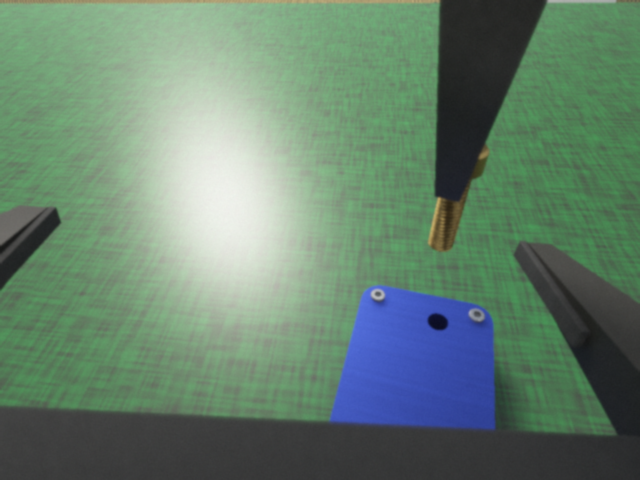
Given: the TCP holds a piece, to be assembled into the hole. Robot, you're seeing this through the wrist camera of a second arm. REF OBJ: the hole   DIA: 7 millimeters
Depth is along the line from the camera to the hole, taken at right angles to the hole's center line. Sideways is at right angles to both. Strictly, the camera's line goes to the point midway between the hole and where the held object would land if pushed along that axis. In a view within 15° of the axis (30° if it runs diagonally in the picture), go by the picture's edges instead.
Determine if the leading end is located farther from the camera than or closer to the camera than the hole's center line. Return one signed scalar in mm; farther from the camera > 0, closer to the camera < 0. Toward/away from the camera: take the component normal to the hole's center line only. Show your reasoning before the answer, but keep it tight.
Leading end at [440, 244], hole at [437, 321]
Gap along the axis ≈ 46.2 mm
Pushed straight in, it lands at [414, 344]
Its miss has a component of 28.8 px closer to the camera
Scale that way ≈ 2.52 px/mm
Offset = 28.8 / 2.52 = 11.4 mm
Answer: -11.4

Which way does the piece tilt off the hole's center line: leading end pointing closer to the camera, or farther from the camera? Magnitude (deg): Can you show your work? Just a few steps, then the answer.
If it were straight, the piece would be seen about 46° from end-on
It's seen about 50° from end-on
Its upper end leans 50 - 46 = 4° farther from the camera, so its leading end points closer to the camera
Answer: 4 degrees closer
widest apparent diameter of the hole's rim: 22 px
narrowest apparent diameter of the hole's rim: 17 px
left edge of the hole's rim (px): [427, 318]
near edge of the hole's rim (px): [435, 329]
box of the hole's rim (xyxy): [427, 313, 448, 330]
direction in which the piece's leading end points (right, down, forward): [0.01, 0.75, 0.67]
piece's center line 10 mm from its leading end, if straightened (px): [448, 213]
